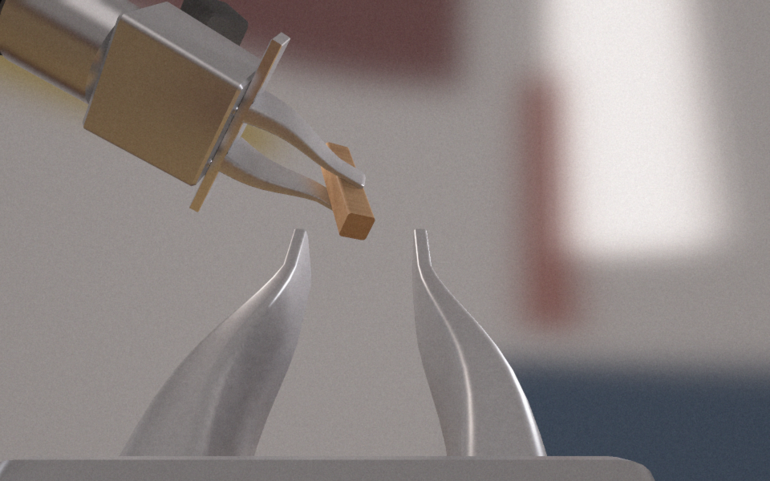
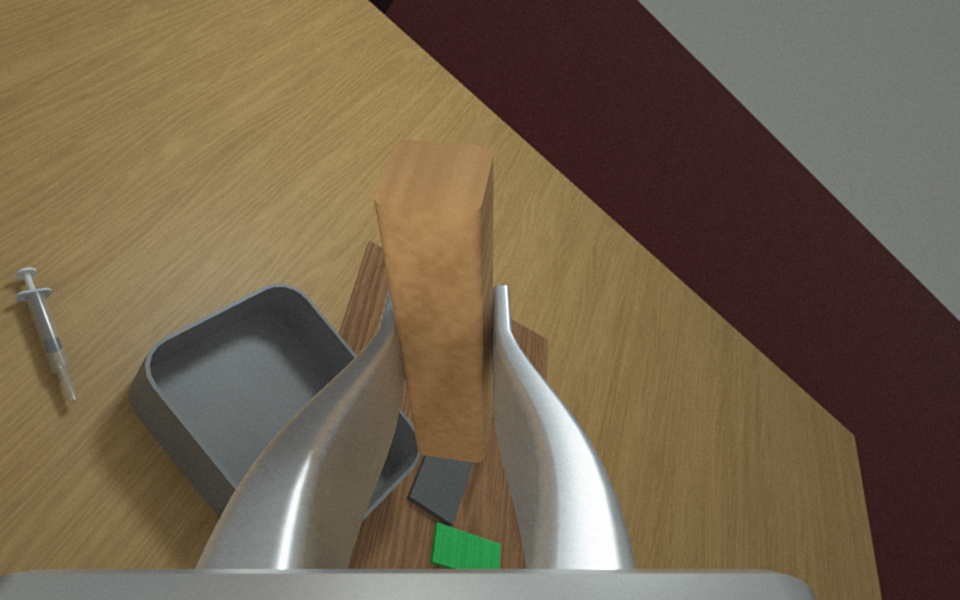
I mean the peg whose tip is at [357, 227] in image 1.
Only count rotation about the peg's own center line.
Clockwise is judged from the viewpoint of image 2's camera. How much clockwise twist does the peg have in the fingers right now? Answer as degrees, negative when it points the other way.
8.8

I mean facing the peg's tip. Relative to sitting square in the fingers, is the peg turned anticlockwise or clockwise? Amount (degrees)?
8.8° anticlockwise

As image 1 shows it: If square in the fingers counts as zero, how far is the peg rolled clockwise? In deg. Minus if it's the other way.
-8.8
